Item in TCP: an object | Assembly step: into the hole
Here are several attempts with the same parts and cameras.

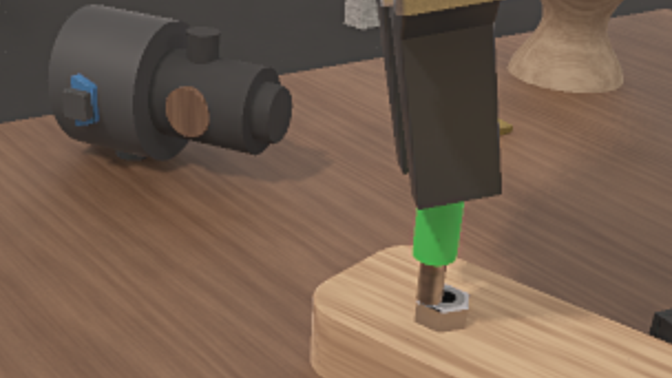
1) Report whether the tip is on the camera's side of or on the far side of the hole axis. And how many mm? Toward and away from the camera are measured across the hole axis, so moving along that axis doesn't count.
6 mm to the camera's side
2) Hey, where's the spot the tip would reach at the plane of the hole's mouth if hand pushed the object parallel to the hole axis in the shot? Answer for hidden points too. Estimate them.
[427, 308]
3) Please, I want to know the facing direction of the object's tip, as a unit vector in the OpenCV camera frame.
[-0.08, 0.84, 0.54]

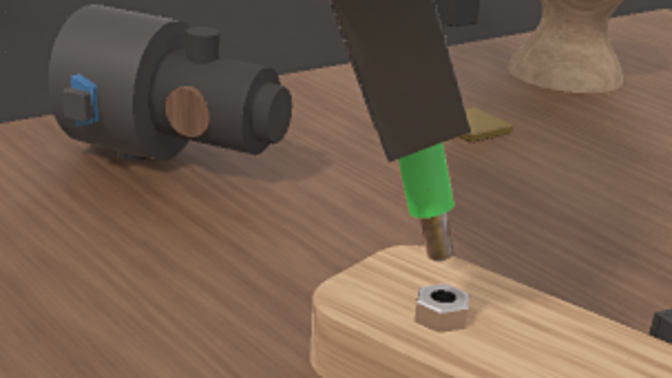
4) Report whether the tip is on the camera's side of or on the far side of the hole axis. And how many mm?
5 mm to the camera's side
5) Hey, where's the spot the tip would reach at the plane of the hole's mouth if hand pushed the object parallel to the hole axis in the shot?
[435, 306]
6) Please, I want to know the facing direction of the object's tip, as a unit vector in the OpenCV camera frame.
[0.21, 0.85, 0.48]

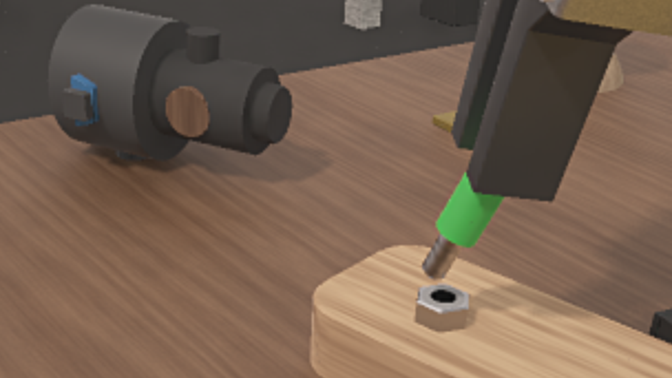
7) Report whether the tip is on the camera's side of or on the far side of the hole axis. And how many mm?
2 mm to the camera's side
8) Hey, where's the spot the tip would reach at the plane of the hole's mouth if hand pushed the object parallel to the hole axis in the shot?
[428, 298]
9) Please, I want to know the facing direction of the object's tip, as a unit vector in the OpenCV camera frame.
[-0.42, 0.71, 0.56]
